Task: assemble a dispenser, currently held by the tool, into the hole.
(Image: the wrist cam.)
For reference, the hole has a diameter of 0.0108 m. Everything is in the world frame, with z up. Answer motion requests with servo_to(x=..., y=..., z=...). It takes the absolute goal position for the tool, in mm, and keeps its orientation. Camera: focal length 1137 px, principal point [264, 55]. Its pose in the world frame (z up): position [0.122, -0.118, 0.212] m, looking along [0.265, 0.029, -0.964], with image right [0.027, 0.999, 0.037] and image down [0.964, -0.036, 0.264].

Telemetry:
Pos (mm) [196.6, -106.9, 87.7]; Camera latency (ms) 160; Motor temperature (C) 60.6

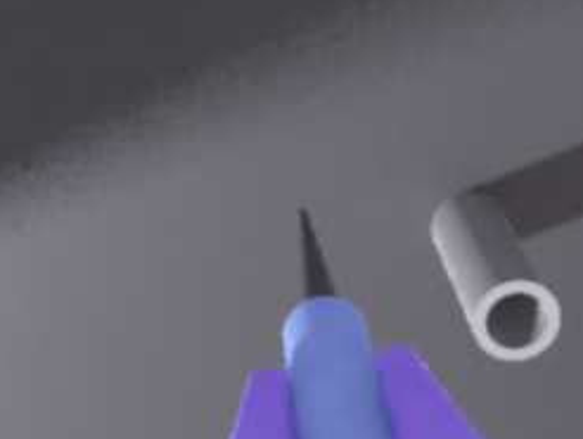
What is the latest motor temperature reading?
60.6 C
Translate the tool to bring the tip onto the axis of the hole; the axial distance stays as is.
servo_to(x=218.2, y=-71.0, z=87.7)
